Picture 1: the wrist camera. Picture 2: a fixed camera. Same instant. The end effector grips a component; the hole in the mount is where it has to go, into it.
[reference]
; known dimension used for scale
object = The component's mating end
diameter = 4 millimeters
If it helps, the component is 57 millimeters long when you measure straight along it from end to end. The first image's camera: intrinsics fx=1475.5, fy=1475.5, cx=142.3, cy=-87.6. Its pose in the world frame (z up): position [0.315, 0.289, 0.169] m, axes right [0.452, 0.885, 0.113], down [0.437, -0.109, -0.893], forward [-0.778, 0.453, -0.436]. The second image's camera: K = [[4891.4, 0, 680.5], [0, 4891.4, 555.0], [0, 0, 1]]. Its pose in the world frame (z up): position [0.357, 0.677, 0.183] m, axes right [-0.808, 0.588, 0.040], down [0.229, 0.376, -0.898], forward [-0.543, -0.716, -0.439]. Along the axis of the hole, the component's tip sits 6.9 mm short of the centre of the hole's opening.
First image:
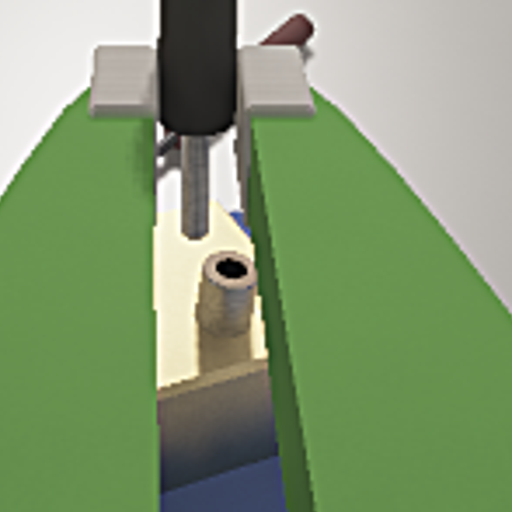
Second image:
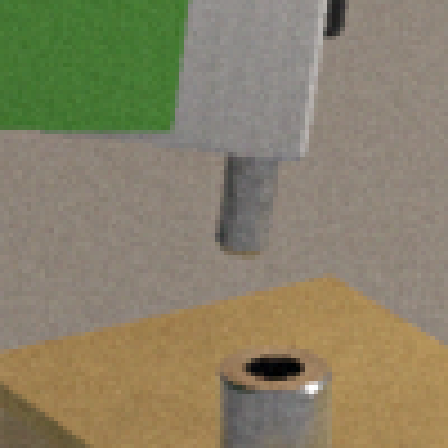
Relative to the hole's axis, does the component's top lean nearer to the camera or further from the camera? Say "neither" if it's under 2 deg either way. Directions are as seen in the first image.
Further
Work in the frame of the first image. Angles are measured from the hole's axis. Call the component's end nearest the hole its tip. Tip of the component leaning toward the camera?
Yes
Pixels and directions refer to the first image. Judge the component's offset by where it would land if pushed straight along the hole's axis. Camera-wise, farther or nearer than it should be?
Nearer
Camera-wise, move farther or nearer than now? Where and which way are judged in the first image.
Farther
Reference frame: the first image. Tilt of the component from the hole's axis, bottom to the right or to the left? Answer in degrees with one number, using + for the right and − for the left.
8
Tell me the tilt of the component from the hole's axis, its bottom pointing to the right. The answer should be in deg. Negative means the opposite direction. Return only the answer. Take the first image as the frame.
8
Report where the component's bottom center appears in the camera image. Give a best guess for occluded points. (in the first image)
[195, 235]
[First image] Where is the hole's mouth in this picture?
[231, 269]
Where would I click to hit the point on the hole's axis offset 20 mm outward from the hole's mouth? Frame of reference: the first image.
[251, 154]
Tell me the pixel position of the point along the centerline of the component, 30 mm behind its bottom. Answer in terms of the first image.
[197, 37]
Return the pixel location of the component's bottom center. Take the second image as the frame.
[240, 251]
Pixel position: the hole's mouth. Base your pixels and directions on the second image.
[274, 368]
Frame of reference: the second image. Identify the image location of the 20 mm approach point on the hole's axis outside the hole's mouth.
[275, 118]
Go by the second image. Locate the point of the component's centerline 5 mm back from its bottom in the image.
[249, 188]
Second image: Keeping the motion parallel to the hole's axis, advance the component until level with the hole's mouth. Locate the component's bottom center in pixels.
[240, 335]
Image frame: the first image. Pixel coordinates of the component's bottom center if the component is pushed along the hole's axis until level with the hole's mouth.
[188, 274]
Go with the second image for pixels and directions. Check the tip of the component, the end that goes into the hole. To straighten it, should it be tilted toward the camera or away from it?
Away from it
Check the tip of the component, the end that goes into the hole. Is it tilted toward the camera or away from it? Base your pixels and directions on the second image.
Toward the camera
